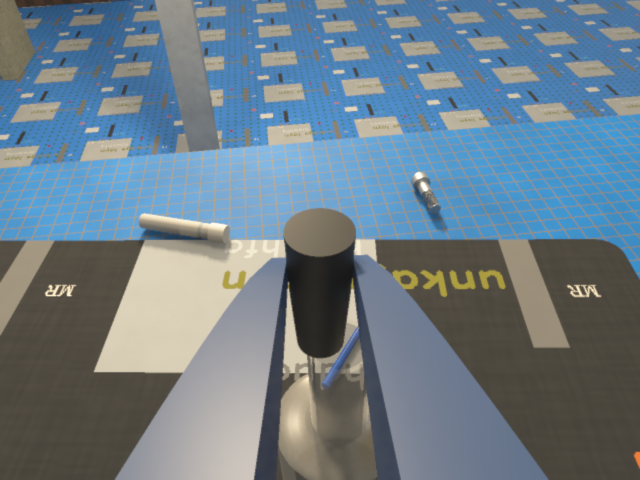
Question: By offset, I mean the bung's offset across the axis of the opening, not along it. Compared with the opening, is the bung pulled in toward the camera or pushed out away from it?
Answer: Pulled in
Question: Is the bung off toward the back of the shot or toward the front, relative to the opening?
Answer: Toward the front
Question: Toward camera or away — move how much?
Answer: 2 mm away from the camera.
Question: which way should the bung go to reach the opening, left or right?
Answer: right
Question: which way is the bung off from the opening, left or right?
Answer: left
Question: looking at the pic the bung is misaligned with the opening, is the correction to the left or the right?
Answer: to the right
